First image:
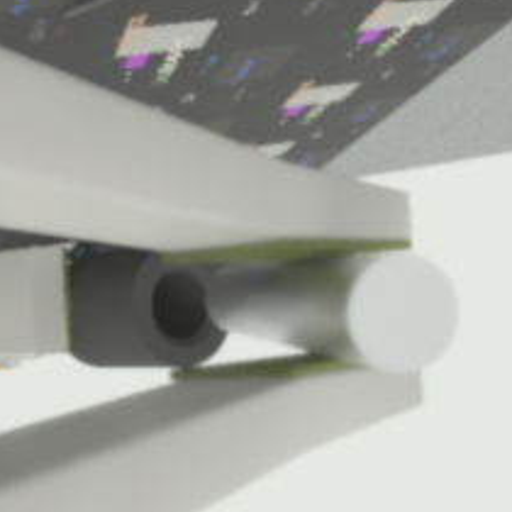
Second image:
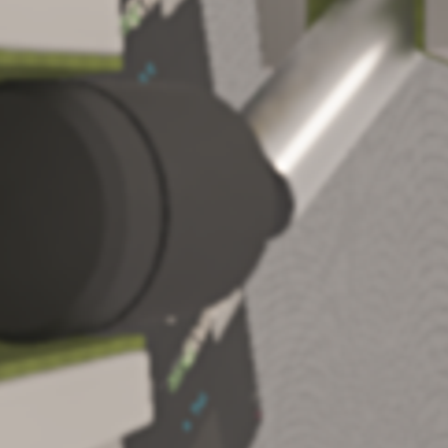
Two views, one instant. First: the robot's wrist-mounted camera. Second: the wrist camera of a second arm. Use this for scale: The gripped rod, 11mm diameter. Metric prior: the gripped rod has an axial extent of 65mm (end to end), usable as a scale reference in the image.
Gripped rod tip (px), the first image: (241, 297)

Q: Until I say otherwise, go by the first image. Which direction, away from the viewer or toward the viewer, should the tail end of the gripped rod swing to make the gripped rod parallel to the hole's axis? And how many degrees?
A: Away, 28.3°

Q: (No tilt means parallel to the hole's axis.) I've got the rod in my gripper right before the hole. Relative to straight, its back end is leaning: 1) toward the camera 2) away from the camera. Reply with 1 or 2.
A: 1
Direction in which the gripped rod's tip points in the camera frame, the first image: [-0.34, -0.04, 0.94]
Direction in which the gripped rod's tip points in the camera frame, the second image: [-0.50, 0.52, -0.69]
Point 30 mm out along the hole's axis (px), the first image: (319, 295)
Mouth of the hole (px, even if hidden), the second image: (170, 199)
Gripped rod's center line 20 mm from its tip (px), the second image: (324, 94)
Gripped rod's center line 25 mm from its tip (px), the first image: (286, 302)
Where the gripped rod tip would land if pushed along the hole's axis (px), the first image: (184, 301)
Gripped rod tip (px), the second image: (241, 193)

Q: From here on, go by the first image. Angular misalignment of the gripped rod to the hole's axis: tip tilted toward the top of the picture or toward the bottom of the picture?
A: Up

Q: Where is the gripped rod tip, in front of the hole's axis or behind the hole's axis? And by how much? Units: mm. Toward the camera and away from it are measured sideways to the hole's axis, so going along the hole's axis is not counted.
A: 0 mm
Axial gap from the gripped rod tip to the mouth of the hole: 14 mm

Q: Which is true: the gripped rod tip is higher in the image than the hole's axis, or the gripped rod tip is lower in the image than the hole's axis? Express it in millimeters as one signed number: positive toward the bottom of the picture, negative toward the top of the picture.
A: 0
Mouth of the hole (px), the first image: (184, 304)
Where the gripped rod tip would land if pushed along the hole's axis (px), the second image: (166, 199)

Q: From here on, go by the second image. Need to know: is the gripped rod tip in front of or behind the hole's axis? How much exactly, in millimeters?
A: 0 mm
